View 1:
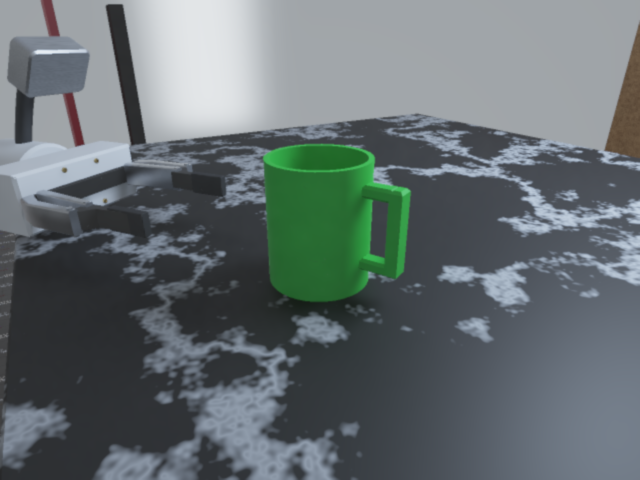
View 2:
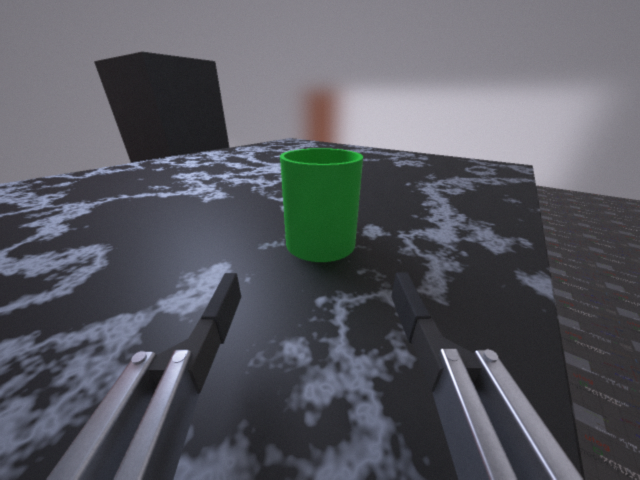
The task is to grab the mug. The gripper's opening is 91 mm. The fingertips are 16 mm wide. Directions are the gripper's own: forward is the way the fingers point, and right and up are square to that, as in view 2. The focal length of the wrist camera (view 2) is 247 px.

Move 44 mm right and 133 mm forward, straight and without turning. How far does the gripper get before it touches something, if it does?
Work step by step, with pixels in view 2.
Path of the gripper's tip: (316, 285) to (358, 203)
Height above the table: 39 mm to 39 mm
After 94 mm, a finger hits the mug at (297, 212).
Answer: About 94 mm

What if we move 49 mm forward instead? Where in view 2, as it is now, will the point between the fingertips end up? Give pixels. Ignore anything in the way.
(316, 243)
